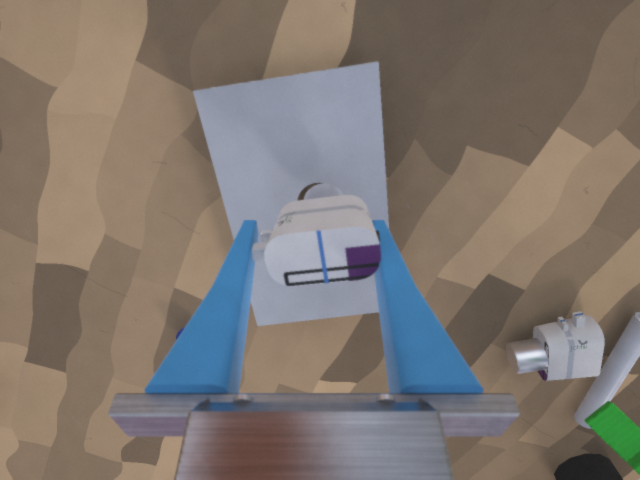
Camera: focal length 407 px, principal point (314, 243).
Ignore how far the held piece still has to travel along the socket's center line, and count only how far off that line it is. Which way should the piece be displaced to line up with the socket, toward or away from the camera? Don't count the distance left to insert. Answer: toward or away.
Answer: away
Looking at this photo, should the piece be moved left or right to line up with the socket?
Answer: It should be moved left.
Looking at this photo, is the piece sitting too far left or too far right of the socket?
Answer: It's sitting too far right.
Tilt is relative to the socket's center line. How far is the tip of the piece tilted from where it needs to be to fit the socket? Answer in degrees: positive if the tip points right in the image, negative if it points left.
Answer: +2.1°
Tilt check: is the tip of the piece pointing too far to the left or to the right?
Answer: right
